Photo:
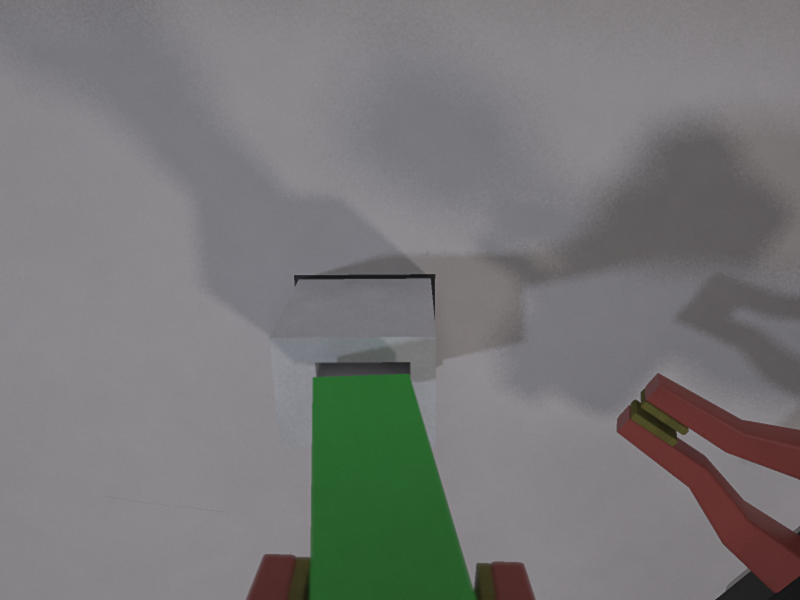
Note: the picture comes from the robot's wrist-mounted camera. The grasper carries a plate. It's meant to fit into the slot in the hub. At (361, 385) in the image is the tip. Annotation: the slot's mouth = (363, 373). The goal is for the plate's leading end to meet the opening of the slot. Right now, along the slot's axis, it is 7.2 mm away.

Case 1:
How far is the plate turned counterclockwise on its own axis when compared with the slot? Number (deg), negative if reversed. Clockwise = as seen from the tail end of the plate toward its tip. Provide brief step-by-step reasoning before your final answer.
Across its tip, its midline runs from (312, 387) to (408, 383)
Matched to the slot, that would run from (312, 389) to (408, 382)
So it's rolled about 2° clockwise
Answer: -2
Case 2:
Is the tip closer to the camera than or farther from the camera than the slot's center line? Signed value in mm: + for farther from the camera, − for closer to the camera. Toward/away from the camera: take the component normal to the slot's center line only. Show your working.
Tip at (361, 385), slot at (363, 373)
Gap along the axis ≈ 7.2 mm
Pushed straight in, it lands at (363, 373)
Its miss has a component of 0.0 px closer to the camera
Scale that way ≈ 3.01 px/mm
Offset = 0.0 / 3.01 = 0.0 mm
Answer: 0.0
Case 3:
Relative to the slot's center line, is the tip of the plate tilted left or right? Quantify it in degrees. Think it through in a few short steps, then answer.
Tip at (361, 385)
50 mm back along its center line: (377, 502)
If it were straight, that would be at (343, 503)
The difference has a component of 33.2 px right
At about 4.8 px/mm, that's 33.2 / 4.8 = 6.9 mm
Its tail end leans asin(6.9 / 50) = 8° that way, so its tip points left
Answer: left, 8 deg
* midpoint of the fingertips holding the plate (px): (393, 578)
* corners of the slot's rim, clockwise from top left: (315, 362), (410, 362), (410, 384), (316, 385)
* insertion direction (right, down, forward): [0.02, -0.37, 0.93]
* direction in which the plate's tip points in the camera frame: [-0.12, -0.37, 0.92]
